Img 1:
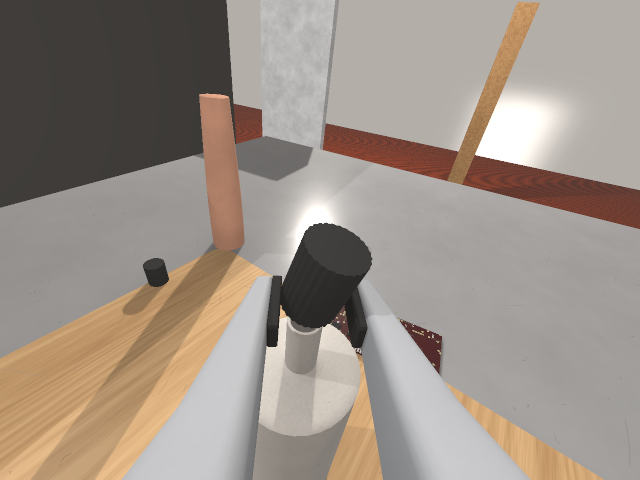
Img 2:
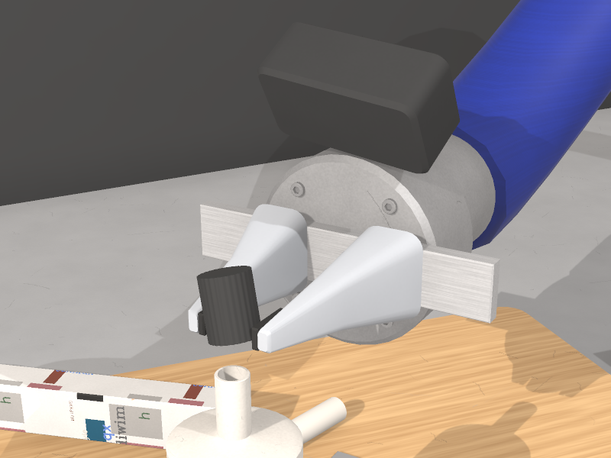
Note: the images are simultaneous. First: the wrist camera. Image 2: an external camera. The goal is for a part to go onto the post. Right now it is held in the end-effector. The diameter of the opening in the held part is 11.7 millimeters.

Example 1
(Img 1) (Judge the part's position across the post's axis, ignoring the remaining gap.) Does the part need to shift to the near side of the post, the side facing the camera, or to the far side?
far

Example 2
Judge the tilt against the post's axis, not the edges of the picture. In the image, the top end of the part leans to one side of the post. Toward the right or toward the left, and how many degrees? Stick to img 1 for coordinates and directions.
Toward the right, 15°

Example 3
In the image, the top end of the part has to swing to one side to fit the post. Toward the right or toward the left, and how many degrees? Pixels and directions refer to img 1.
Toward the left, 15°

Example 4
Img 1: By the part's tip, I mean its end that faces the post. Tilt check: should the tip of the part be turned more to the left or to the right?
right

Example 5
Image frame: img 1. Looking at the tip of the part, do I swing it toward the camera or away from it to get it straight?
Toward

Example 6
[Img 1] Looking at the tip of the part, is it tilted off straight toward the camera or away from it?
Away
